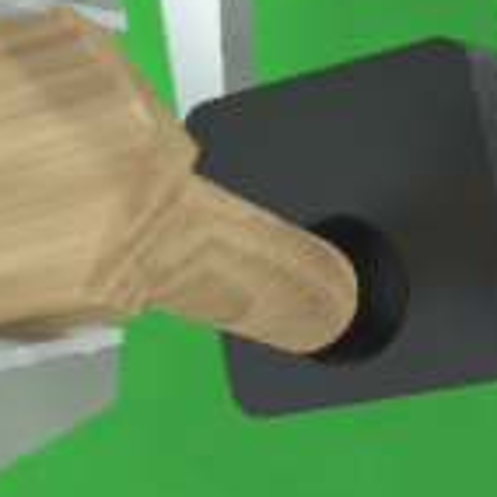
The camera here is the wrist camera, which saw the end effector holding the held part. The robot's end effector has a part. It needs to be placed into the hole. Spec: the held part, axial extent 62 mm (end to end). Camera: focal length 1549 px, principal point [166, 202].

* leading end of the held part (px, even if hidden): [307, 296]
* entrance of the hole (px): [336, 290]
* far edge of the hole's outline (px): [273, 298]
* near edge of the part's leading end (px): [351, 291]
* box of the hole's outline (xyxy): [273, 219, 402, 360]
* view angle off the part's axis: 23°
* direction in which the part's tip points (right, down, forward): [0.44, 0.20, 0.87]
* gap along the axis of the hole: 3 mm
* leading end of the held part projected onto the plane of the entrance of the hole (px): [318, 294]
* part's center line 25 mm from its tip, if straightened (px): [193, 312]

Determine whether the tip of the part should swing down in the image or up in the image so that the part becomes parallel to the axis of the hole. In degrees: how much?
12° up

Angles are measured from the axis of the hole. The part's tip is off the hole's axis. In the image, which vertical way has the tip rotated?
Down

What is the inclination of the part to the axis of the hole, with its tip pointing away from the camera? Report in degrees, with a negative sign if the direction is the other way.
5

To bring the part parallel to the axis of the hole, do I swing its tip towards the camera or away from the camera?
towards

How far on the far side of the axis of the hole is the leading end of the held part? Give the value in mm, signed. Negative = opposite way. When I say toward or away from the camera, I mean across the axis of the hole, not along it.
2
